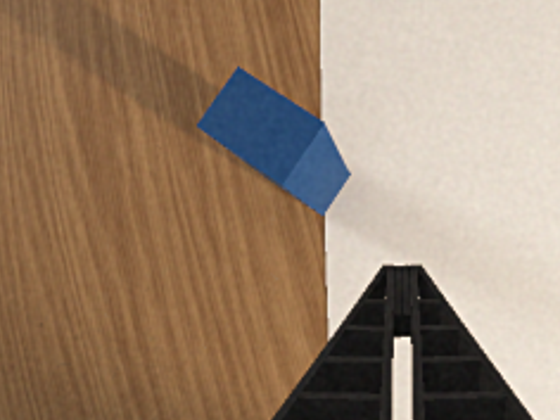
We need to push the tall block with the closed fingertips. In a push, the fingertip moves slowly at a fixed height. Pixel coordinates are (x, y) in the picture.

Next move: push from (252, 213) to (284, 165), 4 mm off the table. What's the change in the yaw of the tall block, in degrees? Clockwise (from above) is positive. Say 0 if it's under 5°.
25

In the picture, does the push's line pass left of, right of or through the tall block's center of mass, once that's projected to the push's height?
Left of it

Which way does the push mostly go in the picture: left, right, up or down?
up
